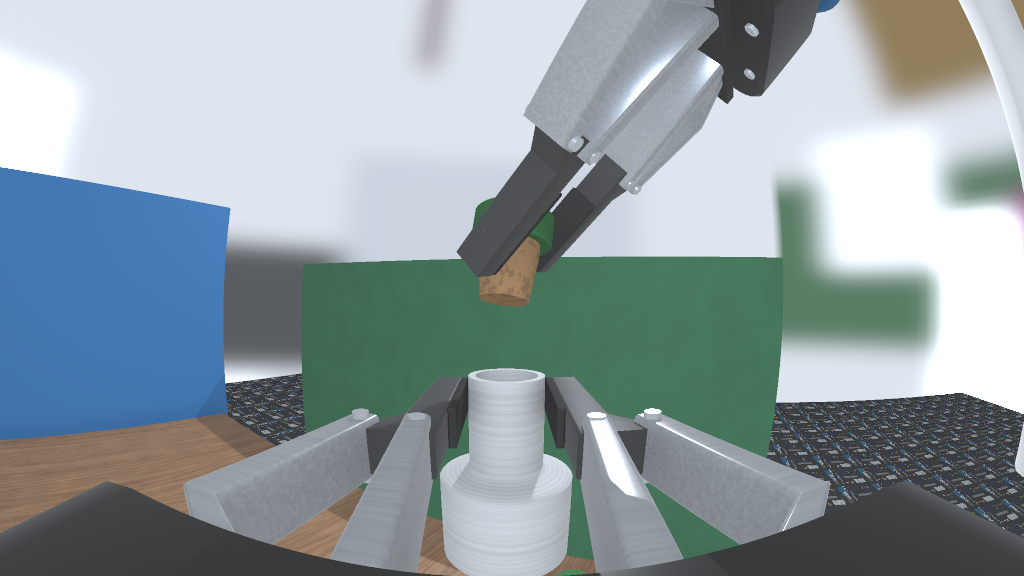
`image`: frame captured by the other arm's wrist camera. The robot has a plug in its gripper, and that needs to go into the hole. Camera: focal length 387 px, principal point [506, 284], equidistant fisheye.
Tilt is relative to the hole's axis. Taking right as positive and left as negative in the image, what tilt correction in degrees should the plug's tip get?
7°
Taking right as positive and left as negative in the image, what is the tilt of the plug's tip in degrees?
-7°
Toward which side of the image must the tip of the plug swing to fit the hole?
Right
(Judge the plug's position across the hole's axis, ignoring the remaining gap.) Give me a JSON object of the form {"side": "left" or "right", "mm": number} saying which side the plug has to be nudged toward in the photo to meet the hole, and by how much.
{"side": "right", "mm": 1.3}
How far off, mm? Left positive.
1.3 mm
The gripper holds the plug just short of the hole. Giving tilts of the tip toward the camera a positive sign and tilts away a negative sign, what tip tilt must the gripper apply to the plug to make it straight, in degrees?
-13°
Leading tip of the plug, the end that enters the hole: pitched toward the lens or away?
Toward the lens
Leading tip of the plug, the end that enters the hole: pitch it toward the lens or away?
Away
